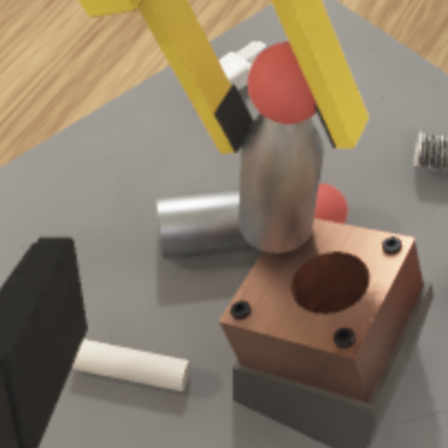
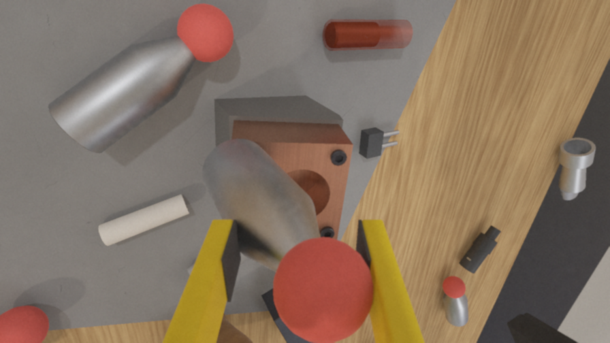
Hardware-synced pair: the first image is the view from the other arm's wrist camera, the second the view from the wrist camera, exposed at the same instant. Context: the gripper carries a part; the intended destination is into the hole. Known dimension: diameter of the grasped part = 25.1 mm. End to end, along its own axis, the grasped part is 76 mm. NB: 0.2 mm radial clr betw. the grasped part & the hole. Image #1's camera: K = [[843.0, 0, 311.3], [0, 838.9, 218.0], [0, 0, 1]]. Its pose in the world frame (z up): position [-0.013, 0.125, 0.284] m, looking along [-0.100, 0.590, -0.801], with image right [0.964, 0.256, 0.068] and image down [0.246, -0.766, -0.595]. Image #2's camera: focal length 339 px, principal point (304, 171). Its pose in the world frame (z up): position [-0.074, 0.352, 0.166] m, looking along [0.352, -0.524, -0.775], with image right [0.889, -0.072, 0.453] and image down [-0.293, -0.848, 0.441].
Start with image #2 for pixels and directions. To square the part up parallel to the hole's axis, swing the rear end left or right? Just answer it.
left
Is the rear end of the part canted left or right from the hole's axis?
right
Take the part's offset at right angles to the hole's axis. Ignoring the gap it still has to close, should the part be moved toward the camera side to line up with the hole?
No
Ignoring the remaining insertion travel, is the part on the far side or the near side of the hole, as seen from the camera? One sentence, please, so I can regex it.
It is on the near side.
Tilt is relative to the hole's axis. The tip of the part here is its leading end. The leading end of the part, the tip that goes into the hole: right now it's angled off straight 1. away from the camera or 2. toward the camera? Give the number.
2
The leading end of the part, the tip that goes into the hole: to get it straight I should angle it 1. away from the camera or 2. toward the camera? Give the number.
1
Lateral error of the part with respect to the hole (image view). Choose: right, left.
Left
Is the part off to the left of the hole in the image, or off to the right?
It's off to the left.
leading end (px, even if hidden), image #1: (275, 223)
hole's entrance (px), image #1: (330, 281)
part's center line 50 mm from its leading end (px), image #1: (285, 120)
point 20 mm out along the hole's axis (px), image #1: (316, 240)
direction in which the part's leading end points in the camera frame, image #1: [-0.09, 0.61, 0.79]
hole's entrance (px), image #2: (300, 196)
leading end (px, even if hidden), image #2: (235, 169)
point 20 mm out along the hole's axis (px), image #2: (307, 224)
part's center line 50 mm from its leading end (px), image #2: (294, 249)
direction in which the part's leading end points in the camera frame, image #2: [-0.46, -0.42, 0.78]
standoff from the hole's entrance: 0.0050 m
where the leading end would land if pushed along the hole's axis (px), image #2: (236, 163)
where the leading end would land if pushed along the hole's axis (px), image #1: (279, 233)
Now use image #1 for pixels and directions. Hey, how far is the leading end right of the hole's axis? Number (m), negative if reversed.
-0.0106
